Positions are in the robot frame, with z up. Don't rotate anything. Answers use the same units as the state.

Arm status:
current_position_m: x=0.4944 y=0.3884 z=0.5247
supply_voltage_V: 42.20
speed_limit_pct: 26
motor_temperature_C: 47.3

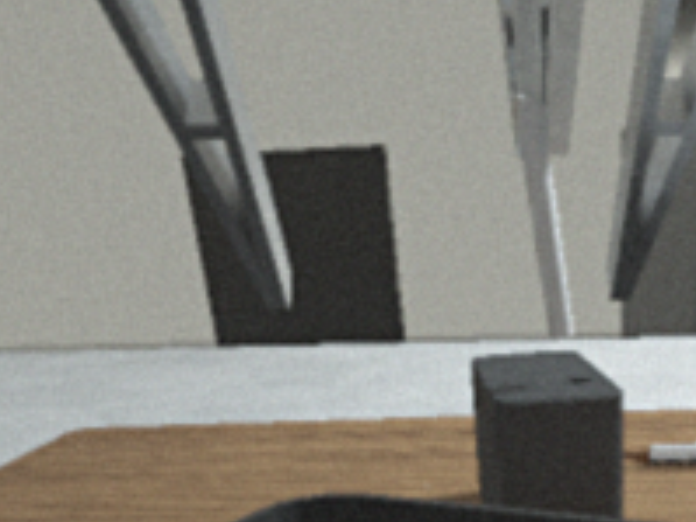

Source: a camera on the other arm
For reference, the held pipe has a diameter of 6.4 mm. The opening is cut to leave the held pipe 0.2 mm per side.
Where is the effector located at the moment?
x=0.4944 y=0.3884 z=0.5247
